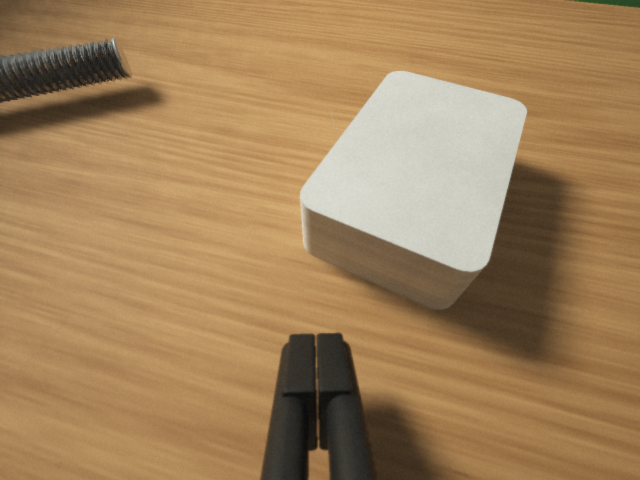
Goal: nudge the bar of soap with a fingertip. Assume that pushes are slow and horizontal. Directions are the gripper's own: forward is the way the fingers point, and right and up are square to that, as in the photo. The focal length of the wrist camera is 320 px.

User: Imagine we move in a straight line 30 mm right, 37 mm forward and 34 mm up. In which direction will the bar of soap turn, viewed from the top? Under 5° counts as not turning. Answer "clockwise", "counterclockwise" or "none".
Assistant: none

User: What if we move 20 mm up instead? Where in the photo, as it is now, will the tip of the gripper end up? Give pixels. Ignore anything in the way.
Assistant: (314, 287)

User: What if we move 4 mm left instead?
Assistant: (301, 358)

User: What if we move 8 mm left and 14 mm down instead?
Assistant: (290, 403)

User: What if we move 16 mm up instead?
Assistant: (315, 304)
